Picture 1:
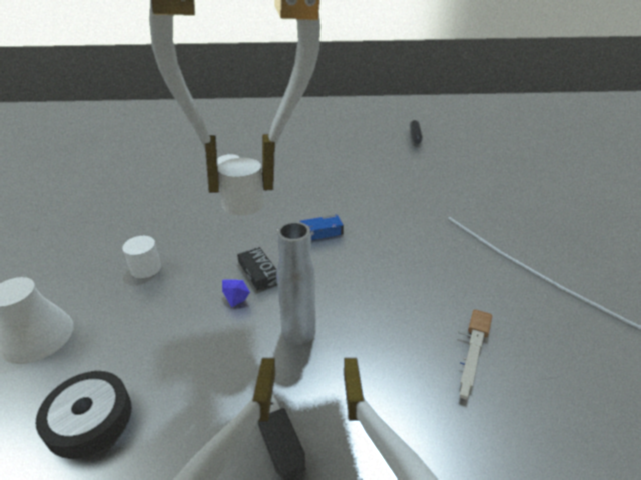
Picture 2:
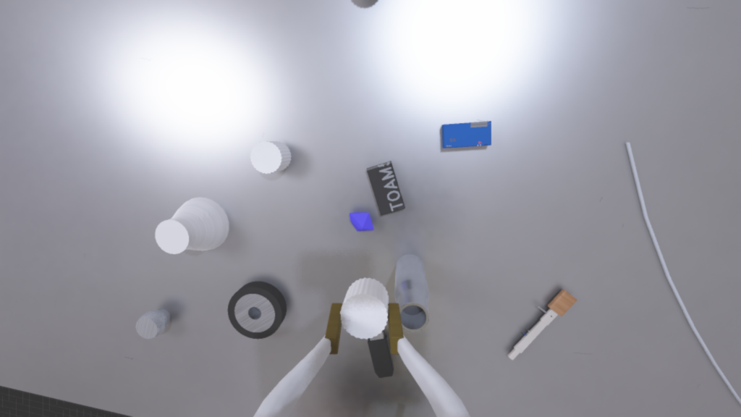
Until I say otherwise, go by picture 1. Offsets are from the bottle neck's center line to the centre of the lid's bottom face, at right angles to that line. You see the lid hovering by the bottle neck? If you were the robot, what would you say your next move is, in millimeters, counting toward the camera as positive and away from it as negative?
+14.7 mm
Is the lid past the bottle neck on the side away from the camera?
Yes
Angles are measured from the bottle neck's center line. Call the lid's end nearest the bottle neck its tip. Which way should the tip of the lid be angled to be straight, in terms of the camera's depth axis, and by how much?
Away from the camera, 3°
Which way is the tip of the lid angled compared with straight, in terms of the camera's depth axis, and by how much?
Toward the camera, 3°
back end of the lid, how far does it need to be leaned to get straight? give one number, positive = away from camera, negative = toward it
-3°
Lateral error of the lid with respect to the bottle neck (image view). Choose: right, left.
Left
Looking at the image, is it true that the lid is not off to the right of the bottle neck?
Yes
